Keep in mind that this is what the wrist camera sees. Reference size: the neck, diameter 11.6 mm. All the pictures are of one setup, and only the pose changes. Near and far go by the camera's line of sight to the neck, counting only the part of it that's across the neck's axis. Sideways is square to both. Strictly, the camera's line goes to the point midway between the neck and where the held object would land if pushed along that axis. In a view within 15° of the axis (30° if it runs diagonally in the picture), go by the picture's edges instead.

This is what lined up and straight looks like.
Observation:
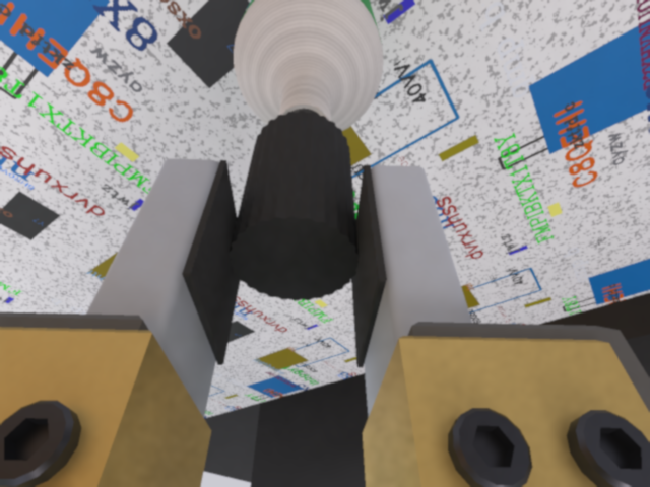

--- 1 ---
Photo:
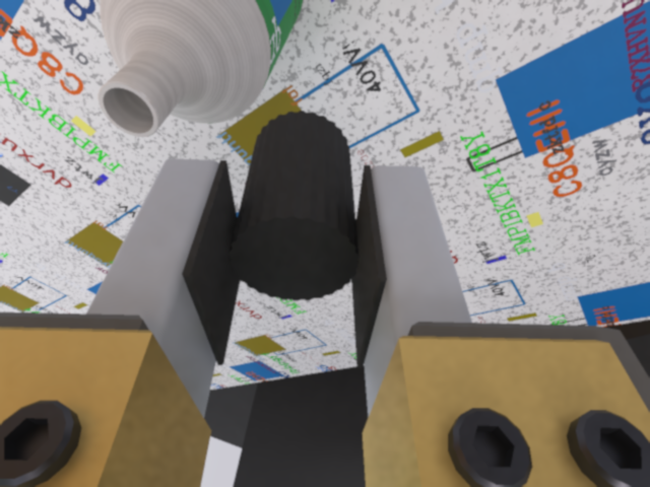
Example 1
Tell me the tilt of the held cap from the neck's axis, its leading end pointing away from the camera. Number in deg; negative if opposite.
6
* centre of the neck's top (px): (128, 111)
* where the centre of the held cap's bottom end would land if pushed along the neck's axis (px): (303, 151)
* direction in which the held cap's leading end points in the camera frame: [0.01, -0.73, 0.68]

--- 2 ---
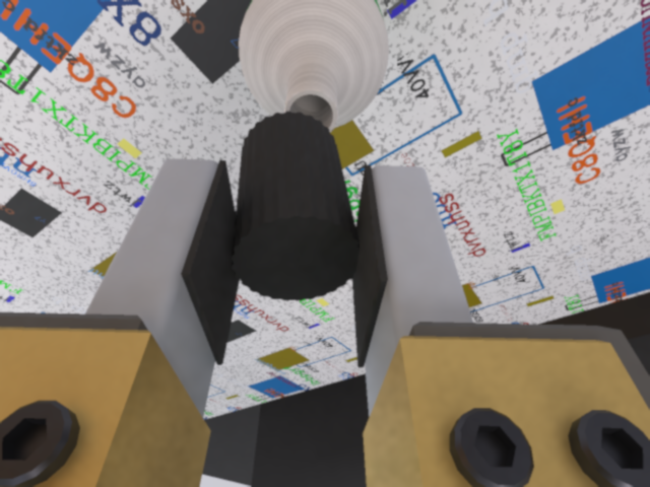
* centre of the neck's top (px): (311, 116)
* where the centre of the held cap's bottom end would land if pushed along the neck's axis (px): (293, 125)
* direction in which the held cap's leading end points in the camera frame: [-0.10, -0.72, 0.68]
